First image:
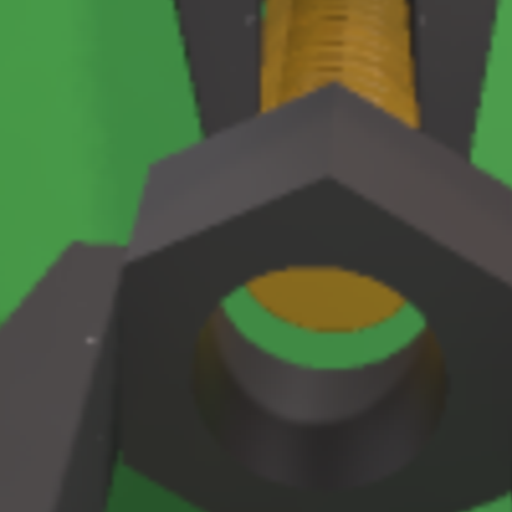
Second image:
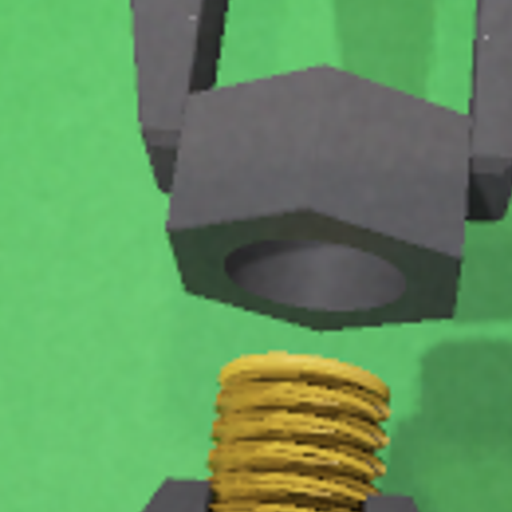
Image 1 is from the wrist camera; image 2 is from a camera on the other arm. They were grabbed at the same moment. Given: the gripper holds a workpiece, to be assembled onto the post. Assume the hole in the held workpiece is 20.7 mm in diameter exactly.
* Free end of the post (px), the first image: (329, 248)
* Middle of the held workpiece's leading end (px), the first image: (326, 267)
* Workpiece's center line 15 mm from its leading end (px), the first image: (319, 366)
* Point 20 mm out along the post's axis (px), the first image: (320, 371)
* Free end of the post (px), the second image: (305, 381)
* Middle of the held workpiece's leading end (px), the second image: (314, 276)
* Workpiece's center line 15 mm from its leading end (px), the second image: (328, 158)
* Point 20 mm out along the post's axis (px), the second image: (324, 218)
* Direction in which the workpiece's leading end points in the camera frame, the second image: [-0.14, 0.88, -0.45]
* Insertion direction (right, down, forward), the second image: [-0.14, 0.88, -0.45]
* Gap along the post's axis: 10.8 mm
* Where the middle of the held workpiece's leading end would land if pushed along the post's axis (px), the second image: (303, 368)
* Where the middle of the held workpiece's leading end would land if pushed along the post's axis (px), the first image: (331, 206)
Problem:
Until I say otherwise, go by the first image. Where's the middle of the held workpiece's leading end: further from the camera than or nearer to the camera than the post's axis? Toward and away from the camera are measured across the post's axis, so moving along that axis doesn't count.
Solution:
Nearer
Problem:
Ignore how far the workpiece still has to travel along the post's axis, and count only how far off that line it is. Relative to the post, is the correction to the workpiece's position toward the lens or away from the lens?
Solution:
Away from the lens
